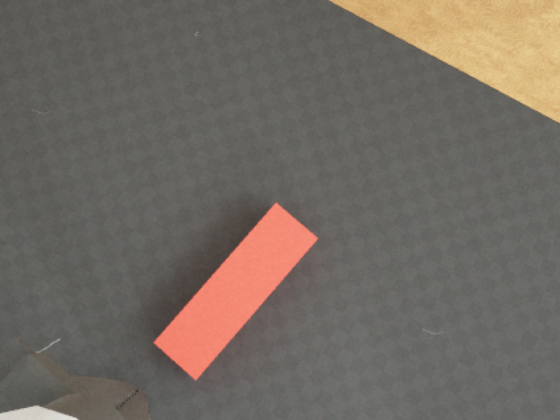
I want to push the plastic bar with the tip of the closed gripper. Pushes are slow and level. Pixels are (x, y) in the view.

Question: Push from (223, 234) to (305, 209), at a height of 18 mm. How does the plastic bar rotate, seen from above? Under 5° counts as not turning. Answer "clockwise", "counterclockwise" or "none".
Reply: clockwise
